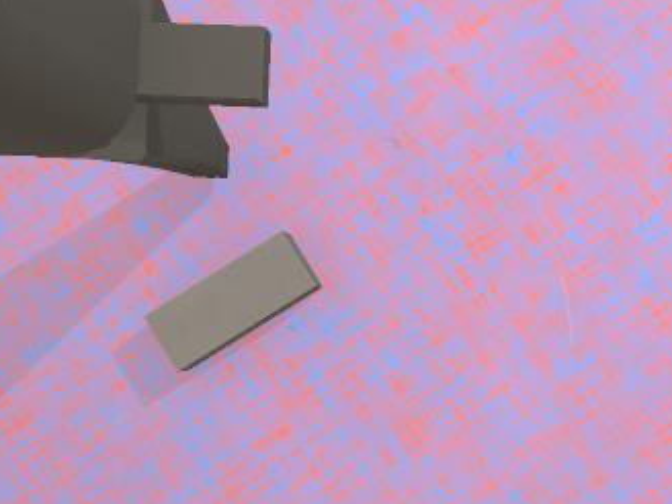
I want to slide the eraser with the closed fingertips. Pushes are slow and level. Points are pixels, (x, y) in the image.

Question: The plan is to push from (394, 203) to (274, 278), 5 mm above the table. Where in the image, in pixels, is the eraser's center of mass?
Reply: (235, 301)

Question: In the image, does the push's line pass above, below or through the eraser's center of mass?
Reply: Through it

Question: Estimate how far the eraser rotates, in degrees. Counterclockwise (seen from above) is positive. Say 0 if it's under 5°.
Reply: 0
